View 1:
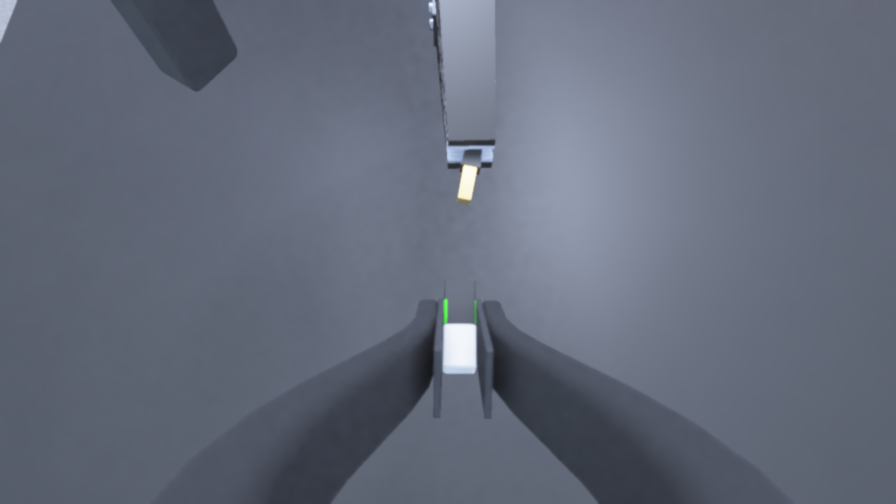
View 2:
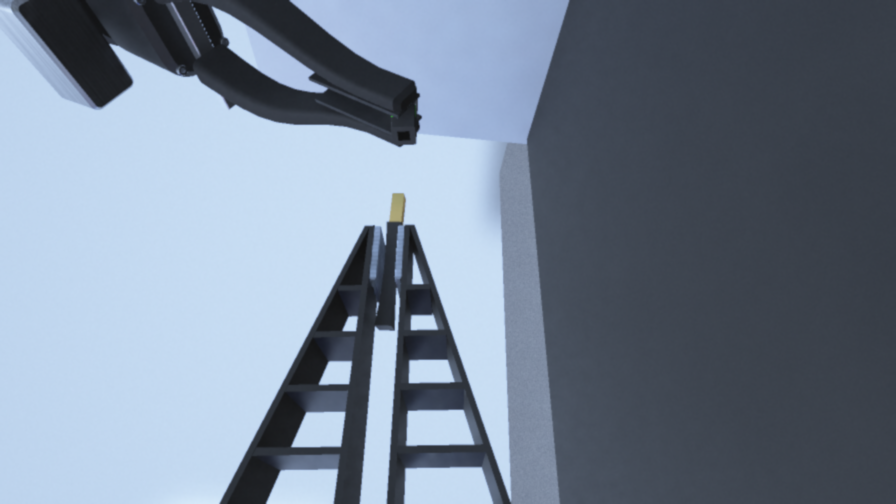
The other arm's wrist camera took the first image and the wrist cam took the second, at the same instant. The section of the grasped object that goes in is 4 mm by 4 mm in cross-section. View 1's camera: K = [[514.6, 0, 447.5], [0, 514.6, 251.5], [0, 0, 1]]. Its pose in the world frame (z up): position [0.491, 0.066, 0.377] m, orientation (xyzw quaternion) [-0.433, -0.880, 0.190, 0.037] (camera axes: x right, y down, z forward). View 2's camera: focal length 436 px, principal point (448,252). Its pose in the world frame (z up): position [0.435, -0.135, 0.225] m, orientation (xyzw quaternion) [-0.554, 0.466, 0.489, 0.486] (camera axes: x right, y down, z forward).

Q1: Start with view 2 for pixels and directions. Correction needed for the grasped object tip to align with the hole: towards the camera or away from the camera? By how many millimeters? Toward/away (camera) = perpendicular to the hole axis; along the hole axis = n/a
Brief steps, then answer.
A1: View 2: tip at (399,196), hole at (403,136)
View 1: tip at (463,201), hole at (459,286)
Let g be the gap along the axis, d the offset away from view 2's camera, and s the offset to the right in view 2
s ≈ -0.3 mm
In view 2 it looks 19.6 mm out along the axis: 0.68 g + 0.74 d = 19.6
In view 1 it looks 1.1 mm across the axis (right is positive): 0.99 d + 0.13 s = 1.1
Solving: g = 27.6 mm, d = 1.2 mm
Final answer: towards, 1.2 mm

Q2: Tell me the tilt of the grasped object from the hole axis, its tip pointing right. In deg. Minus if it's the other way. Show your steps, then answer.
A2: Tip at (399,196)
30 mm back along its center line: (390,280)
If it were straight, that would be at (394,273)
The difference has a component of 4.0 px left
At about 3.31 px/mm, that's 4.0 / 3.31 = 1.2 mm
Its rear end leans asin(1.2 / 30) = 2° that way, so its tip points right
Final answer: 2

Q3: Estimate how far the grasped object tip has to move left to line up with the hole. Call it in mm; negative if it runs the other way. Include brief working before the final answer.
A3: Tip at (399,196), hole at (403,136)
Gap along the axis ≈ 27.7 mm
Pushed straight in, it lands at (402,138)
Its miss has a component of 0.8 px left
Scale that way ≈ 2.73 px/mm
Offset = 0.8 / 2.73 = 0.3 mm
Final answer: -0.3

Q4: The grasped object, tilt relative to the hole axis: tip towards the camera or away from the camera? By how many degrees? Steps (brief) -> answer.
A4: Tip at (399,196)
30 mm back along its center line: (390,280)
If it were straight, that would be at (394,273)
The difference has a component of 8.3 px away from the camera
At about 1.61 px/mm, that's 8.3 / 1.61 = 5.2 mm
Its rear end leans asin(5.2 / 30) = 10° that way, so its tip points towards the camera
Final answer: towards, 10°
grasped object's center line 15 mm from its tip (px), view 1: (471,159)
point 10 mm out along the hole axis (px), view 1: (459,254)
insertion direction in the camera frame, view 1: [-0.02, 0.91, -0.42]
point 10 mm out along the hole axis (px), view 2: (402,155)
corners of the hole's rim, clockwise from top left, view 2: (397,131), (409,131), (410,140), (398,140)
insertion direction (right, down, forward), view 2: [-0.01, -0.84, 0.54]
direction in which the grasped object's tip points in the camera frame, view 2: [0.05, -0.92, 0.39]
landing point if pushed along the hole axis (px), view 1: (463,285)

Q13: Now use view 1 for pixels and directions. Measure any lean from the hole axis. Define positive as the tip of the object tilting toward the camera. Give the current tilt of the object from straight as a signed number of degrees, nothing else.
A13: -4

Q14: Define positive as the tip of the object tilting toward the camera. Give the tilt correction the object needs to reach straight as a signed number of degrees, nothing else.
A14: 4
